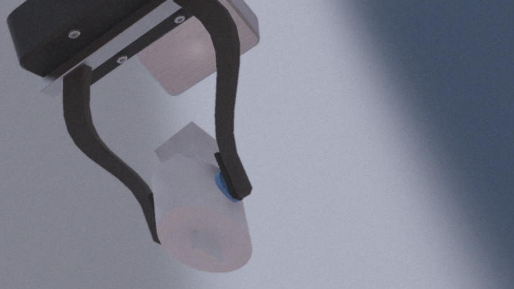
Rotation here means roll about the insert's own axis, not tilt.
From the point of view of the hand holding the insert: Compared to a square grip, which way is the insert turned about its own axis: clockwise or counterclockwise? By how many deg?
clockwise, 5°
